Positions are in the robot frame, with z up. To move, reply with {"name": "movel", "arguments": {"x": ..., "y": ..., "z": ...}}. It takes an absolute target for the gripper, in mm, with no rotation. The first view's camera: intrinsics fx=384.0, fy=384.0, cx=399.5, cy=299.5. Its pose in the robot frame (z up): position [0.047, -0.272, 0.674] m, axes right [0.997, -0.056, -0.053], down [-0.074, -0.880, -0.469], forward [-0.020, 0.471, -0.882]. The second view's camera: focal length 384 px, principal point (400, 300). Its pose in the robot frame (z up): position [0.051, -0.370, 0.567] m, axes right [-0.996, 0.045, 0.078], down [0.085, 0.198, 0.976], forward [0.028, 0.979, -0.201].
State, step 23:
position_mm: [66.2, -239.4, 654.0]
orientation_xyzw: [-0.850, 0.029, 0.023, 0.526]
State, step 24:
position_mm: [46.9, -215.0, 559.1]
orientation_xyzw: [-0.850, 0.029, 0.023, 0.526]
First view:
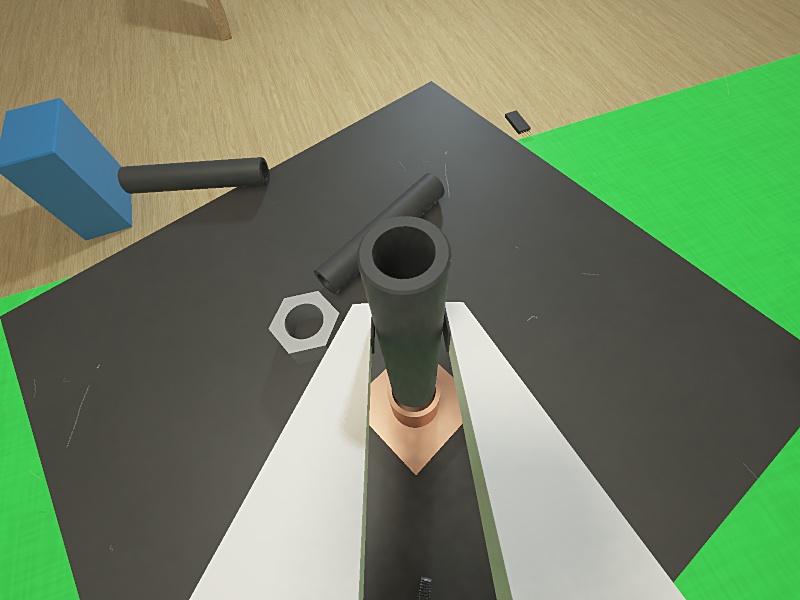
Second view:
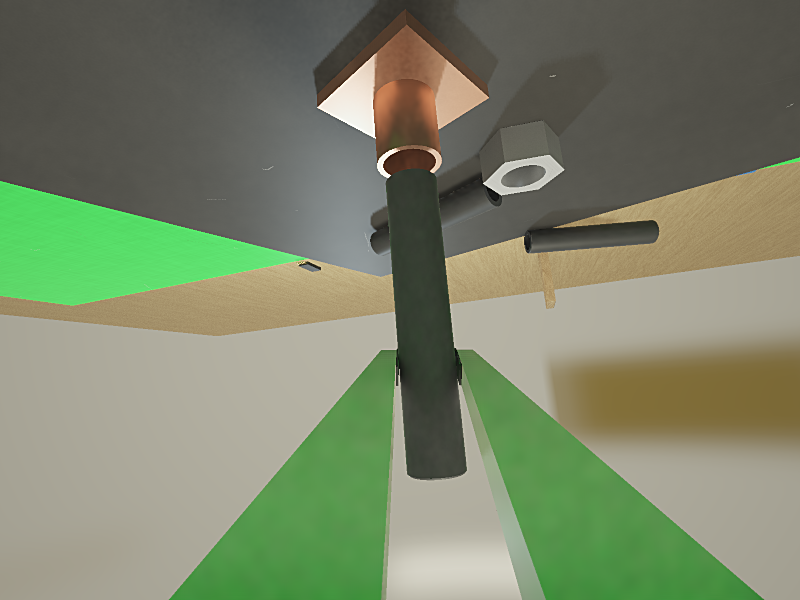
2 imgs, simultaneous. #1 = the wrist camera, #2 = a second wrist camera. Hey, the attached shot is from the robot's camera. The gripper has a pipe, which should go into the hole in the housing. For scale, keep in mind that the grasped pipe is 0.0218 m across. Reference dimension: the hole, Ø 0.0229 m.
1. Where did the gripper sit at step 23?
[66.2, -239.4, 654.0]

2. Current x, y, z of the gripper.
[46.9, -215.0, 559.1]

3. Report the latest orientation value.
[-0.850, 0.029, 0.023, 0.526]

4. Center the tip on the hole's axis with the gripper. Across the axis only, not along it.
{"name": "movel", "arguments": {"x": 46.9, "y": -215.0, "z": 559.1}}
